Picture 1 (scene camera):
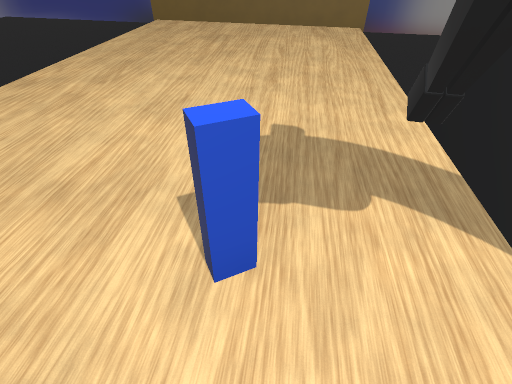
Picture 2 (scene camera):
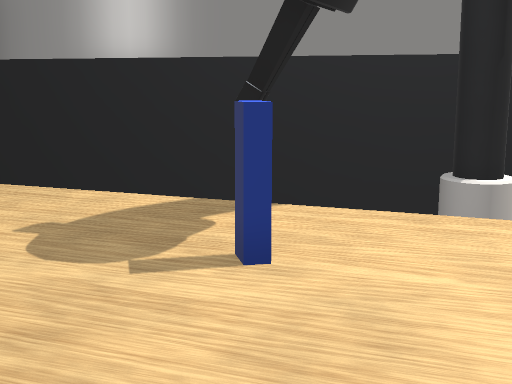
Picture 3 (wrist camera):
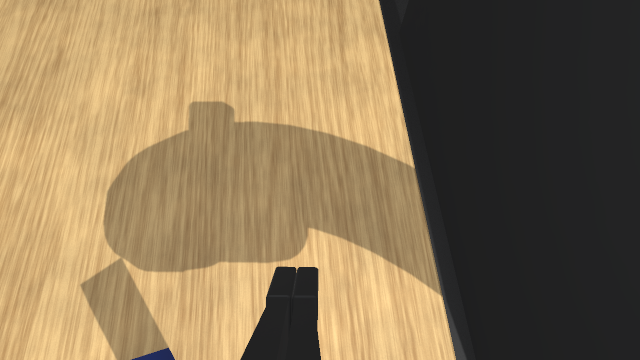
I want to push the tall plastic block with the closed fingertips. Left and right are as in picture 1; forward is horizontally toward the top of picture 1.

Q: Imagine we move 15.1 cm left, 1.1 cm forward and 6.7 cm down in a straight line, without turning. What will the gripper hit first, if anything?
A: The tall plastic block
